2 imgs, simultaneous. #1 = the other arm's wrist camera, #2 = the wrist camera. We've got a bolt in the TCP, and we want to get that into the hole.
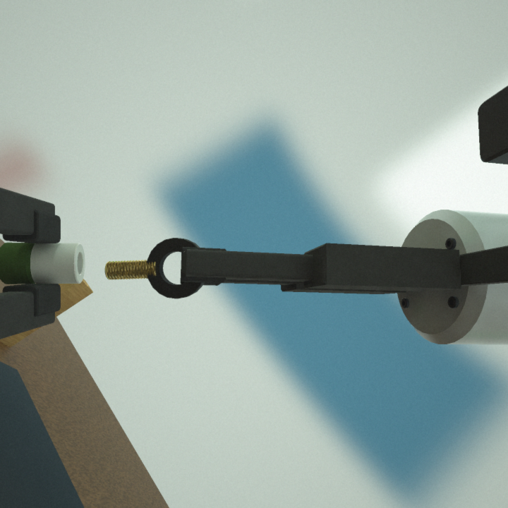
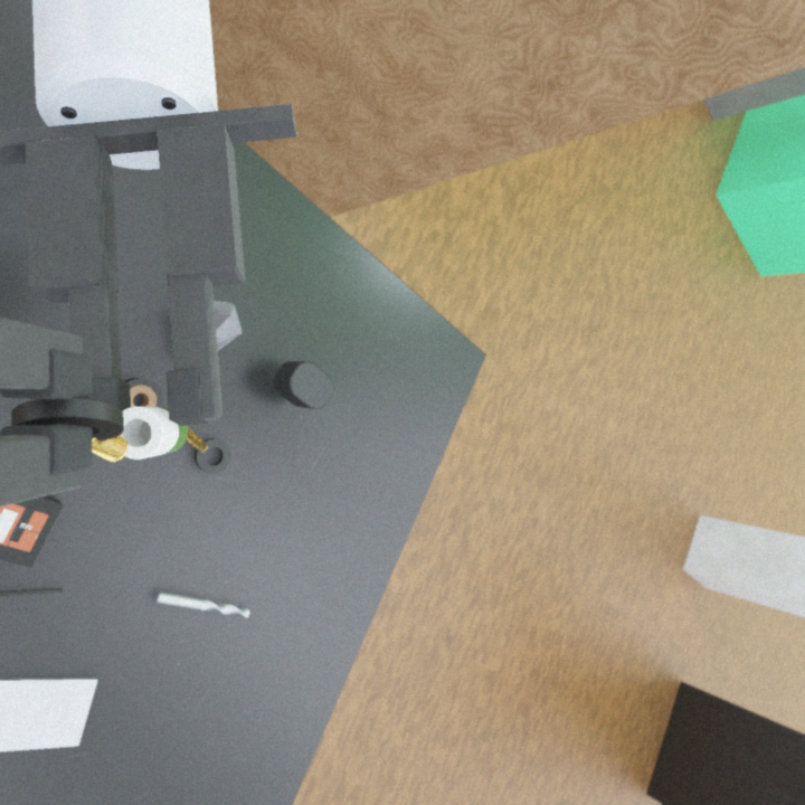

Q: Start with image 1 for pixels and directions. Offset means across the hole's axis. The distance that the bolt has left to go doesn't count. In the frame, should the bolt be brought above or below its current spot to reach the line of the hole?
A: Above
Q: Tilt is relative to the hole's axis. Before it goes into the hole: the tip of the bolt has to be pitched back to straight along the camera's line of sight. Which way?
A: Toward the lens
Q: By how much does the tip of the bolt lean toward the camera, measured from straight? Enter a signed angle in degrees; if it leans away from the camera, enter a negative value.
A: -16°
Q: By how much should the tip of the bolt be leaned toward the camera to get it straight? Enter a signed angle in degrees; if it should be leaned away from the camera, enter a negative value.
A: 16°
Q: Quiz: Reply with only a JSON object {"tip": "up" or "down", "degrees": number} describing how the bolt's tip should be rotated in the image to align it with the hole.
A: {"tip": "up", "degrees": 2}
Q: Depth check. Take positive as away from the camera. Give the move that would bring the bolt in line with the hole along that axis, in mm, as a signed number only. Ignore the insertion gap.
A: -3.9
